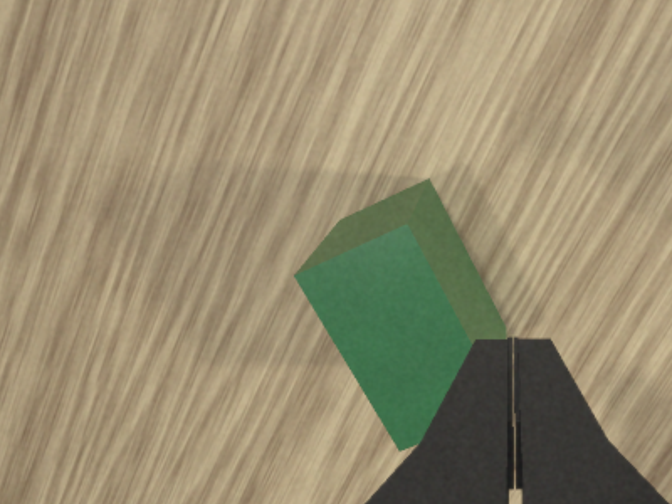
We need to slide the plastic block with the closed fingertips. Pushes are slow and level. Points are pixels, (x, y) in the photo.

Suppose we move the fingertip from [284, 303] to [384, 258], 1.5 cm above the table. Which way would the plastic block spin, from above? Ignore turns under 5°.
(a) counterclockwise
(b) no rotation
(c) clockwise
c

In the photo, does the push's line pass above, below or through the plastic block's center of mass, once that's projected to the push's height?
Above it

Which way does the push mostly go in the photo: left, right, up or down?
right
